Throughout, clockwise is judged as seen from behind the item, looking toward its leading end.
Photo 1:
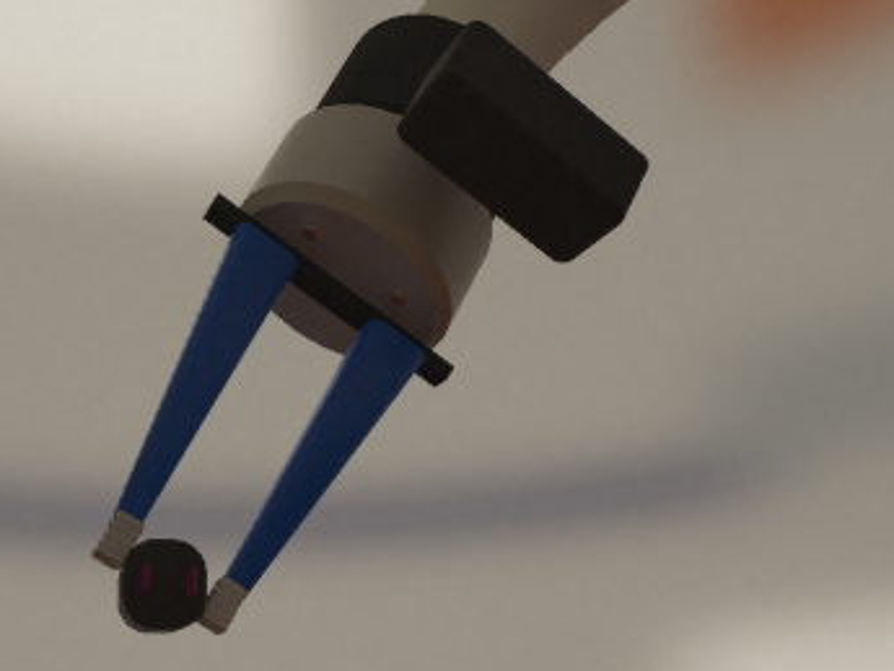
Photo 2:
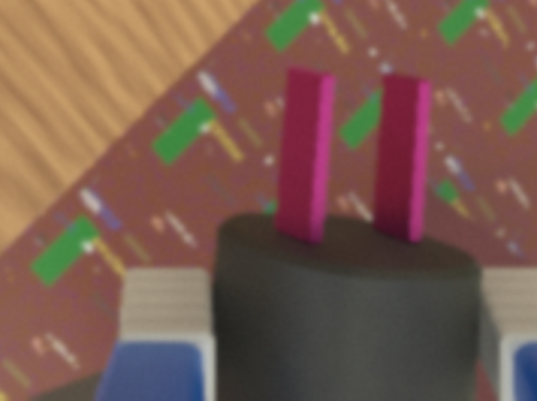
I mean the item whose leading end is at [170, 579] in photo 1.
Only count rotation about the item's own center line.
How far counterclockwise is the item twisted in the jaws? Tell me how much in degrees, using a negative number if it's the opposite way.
-30
